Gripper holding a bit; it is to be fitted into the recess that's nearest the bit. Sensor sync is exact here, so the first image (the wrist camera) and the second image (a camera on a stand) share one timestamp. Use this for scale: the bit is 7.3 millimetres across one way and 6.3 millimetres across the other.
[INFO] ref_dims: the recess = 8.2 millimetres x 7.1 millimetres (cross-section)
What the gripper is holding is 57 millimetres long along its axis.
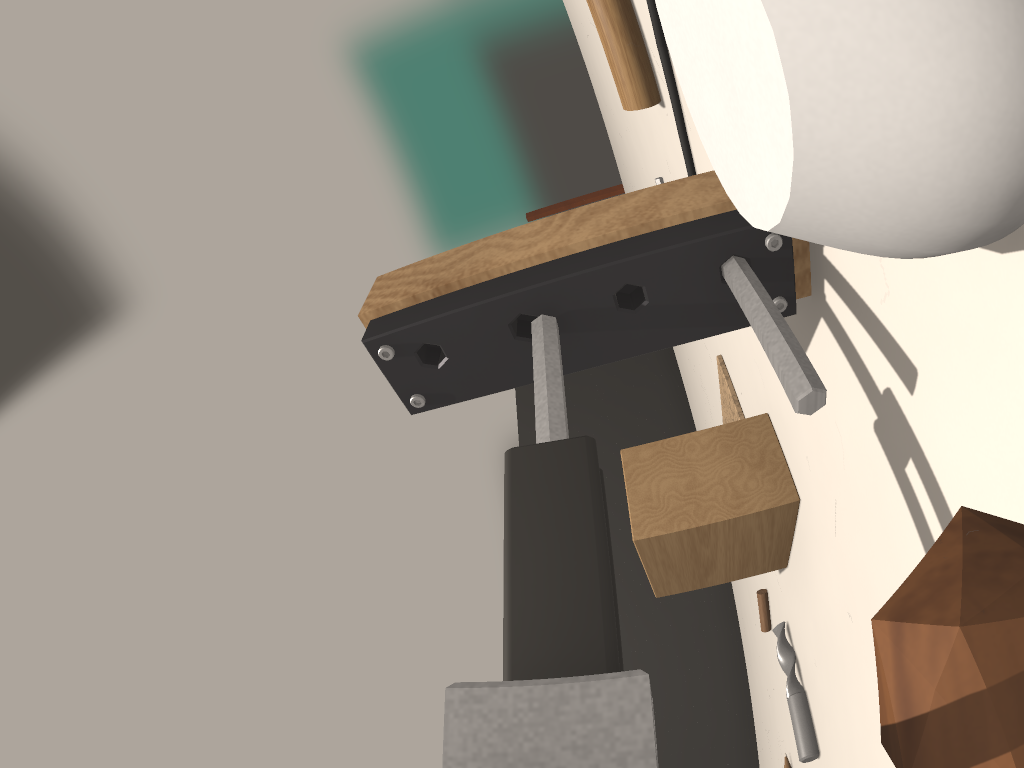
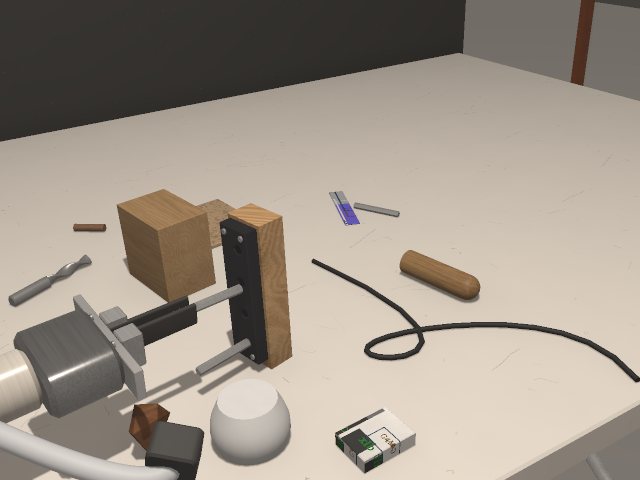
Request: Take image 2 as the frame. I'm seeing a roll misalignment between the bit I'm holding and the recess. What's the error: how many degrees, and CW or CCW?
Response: 6° CW
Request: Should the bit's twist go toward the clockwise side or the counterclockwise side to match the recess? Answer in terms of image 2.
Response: counterclockwise
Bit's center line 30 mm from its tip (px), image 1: (551, 415)
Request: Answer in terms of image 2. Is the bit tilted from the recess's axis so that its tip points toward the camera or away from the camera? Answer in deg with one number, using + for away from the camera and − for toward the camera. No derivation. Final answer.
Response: -5
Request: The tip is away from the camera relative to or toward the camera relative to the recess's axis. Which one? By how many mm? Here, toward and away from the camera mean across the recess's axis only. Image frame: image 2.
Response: Away, 3 mm
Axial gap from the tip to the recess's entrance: 1 mm
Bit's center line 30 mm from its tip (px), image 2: (206, 302)
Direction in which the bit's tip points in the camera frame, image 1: [0.00, -0.74, 0.68]
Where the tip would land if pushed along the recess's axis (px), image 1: (544, 322)
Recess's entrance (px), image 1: (526, 328)
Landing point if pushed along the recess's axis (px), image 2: (241, 288)
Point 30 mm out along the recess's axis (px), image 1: (523, 408)
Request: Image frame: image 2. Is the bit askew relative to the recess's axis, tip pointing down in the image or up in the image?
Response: Down
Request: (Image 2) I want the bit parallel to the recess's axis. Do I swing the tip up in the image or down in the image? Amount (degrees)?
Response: Up, 4 degrees
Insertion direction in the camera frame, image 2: [0.70, -0.36, 0.62]
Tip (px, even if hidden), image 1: (544, 323)
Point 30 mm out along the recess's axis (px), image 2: (208, 298)
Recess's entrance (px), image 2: (240, 282)
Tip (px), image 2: (240, 288)
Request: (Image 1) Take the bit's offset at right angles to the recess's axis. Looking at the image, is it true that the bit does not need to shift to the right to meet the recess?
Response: Yes
